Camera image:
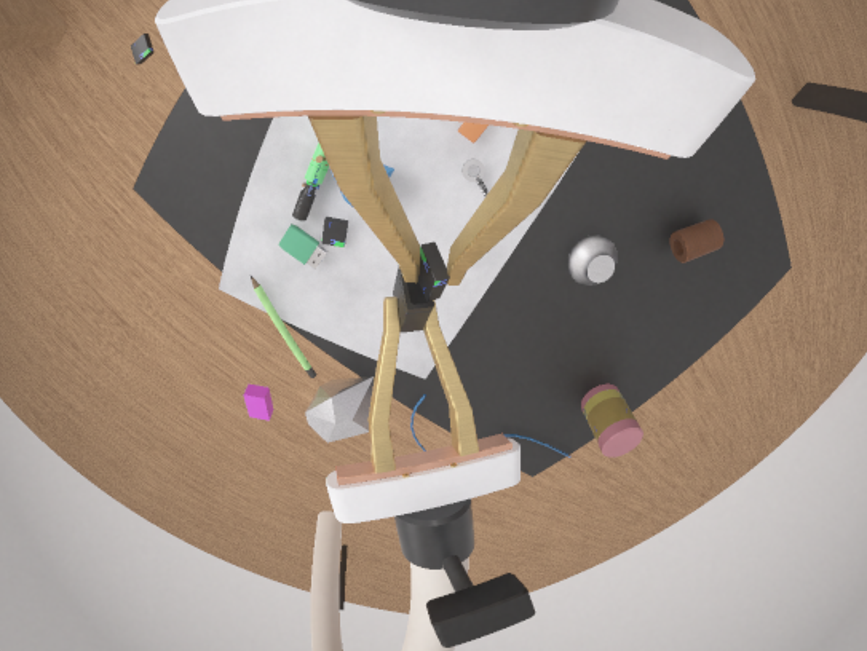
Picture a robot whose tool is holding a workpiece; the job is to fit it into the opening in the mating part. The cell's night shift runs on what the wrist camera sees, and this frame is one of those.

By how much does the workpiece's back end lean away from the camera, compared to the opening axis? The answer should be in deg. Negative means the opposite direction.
0
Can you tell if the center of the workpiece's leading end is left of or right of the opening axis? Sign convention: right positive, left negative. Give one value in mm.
5.2
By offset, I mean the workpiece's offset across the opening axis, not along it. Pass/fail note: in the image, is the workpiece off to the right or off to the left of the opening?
Off to the right
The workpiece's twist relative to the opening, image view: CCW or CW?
CCW
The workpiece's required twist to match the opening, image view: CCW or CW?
CW
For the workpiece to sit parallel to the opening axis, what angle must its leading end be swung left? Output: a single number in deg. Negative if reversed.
0
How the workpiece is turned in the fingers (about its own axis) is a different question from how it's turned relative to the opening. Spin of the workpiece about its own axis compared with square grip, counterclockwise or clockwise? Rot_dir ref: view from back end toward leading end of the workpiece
Counterclockwise
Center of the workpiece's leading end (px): (426,283)
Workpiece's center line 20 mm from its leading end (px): (433,265)
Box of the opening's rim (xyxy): [403, 264, 429, 304]
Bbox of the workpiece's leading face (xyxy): [413, 264, 440, 302]
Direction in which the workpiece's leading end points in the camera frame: [-0.27, 0.45, 0.85]
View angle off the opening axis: 28°
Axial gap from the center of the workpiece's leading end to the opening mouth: 0.2 mm
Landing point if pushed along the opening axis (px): (426,283)
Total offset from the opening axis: 6.0 mm
